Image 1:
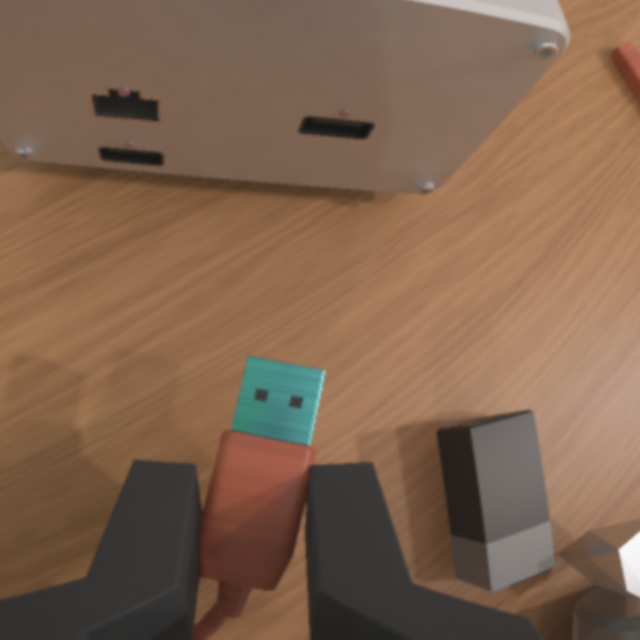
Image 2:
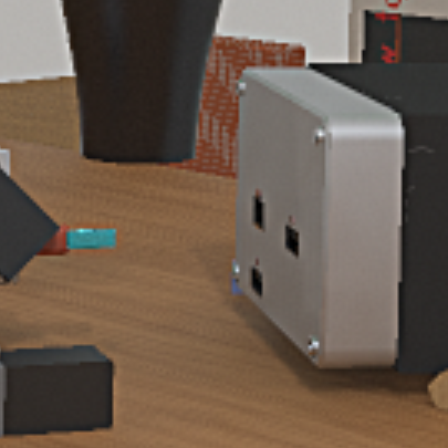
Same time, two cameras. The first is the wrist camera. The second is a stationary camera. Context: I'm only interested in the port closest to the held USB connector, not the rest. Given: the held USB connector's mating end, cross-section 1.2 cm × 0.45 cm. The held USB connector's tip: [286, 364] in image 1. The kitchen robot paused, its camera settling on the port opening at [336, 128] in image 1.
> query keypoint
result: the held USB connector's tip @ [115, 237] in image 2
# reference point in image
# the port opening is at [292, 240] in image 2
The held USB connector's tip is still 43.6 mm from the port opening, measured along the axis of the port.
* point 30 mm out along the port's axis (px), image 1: [343, 283]
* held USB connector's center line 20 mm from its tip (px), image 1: [258, 487]
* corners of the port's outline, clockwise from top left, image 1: [306, 117], [372, 124], [364, 138], [300, 131]
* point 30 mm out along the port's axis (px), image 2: [175, 242]
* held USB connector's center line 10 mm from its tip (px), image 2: [76, 239]
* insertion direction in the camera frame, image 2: [0.98, 0.01, 0.22]
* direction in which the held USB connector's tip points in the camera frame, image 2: [1.00, -0.03, 0.03]
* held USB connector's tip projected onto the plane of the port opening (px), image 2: [283, 234]
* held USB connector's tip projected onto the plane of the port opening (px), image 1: [286, 124]

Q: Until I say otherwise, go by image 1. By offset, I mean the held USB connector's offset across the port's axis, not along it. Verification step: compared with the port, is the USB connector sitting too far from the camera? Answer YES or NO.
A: NO

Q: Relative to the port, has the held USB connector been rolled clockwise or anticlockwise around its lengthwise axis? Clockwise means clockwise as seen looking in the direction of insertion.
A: anticlockwise

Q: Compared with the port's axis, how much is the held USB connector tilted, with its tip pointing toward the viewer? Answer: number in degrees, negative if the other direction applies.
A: 0

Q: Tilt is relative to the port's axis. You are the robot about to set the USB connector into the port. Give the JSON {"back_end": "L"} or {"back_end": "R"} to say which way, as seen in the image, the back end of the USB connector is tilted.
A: {"back_end": "L"}

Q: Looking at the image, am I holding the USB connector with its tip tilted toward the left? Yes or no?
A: No

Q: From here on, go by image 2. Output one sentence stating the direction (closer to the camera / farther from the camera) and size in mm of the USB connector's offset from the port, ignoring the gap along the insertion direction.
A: The USB connector is 9.4 mm farther from the camera.

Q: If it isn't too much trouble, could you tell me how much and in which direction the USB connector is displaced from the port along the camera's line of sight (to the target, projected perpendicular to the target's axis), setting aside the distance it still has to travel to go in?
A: 9.4 mm away from the camera
